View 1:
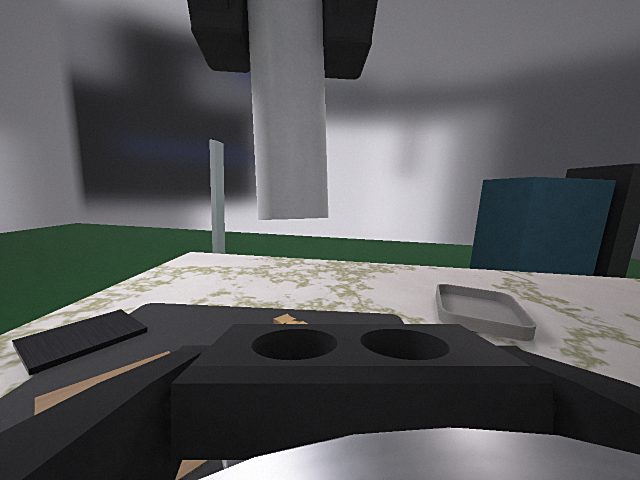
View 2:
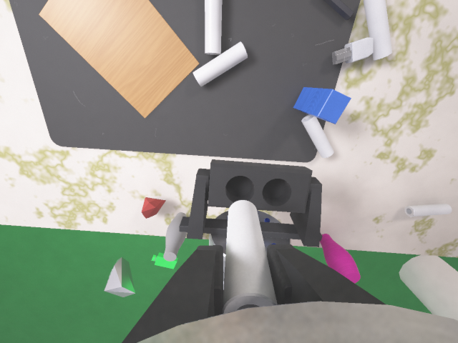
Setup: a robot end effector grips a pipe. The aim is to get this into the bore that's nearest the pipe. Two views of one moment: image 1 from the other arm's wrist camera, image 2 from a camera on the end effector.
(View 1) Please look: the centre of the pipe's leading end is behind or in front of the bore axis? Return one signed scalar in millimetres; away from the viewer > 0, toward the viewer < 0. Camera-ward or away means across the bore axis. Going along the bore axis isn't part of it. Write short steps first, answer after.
View 1: tip at [293, 218], bore at [295, 342]
View 2: tip at [242, 213], bore at [239, 189]
Let g be the gap along the axis, d the offset away from view 1's camera, and s the offset to the right in view 1
s ≈ -0.4 mm
In view 1 it looks 25.9 mm out along the axis: 0.94 g + 0.34 d = 25.9
In view 2 it looks 12.6 mm out along the axis: 0.32 g - 0.93 d + 0.18 s = 12.6
Solving: g = 28.9 mm, d = -3.7 mm
So: -3.7

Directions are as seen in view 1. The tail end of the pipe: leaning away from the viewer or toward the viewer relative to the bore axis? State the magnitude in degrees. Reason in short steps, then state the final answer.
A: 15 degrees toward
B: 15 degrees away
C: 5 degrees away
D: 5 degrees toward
If it were straight, the pipe would be seen about 95° from end-on
It's seen about 90° from end-on
Its tail end leans 95 - 90 = 5° toward the viewer, so its tip points away from the viewer
So: D
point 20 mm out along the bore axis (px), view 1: [295, 257]
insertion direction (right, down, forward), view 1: [0.00, 1.00, -0.01]
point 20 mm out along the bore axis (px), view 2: [242, 200]
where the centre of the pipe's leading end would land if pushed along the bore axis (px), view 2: [239, 194]
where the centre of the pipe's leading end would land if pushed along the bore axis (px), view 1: [293, 347]

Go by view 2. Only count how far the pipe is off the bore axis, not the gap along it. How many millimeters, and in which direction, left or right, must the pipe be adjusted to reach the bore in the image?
1.0 mm, right

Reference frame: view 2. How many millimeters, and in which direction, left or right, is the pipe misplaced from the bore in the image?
1.0 mm, left
